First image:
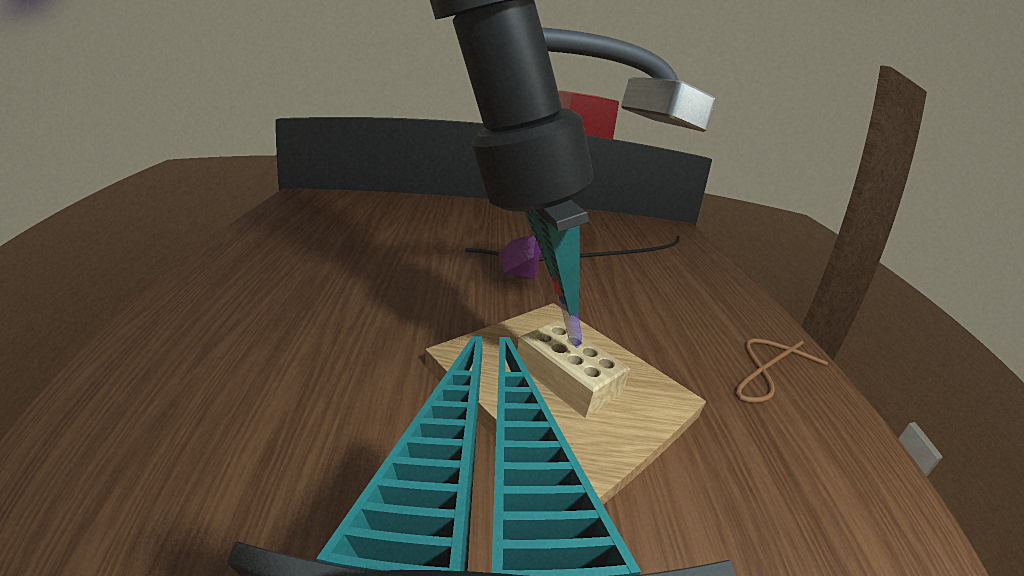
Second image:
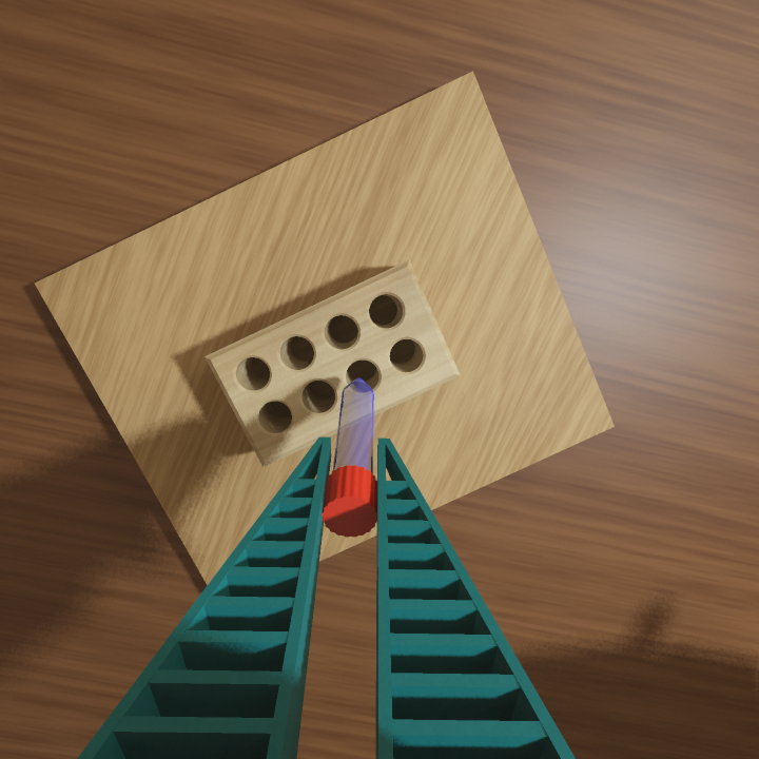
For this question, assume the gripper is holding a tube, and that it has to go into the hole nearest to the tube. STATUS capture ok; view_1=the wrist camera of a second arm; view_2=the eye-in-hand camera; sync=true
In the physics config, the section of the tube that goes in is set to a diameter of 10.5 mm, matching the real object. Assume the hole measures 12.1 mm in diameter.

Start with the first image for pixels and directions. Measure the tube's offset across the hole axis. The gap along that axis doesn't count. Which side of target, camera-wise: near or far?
Far.
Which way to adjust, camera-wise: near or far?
Near.
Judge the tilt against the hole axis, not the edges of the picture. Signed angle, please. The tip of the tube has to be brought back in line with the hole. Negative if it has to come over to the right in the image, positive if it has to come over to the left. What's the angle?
19.3°
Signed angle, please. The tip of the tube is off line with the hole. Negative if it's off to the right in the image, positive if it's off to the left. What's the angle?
-19.3°
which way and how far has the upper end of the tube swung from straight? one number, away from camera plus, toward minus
-9.3°
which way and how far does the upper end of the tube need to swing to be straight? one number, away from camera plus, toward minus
+9.3°
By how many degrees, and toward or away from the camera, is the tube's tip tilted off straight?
9.3 degrees, away from the camera.
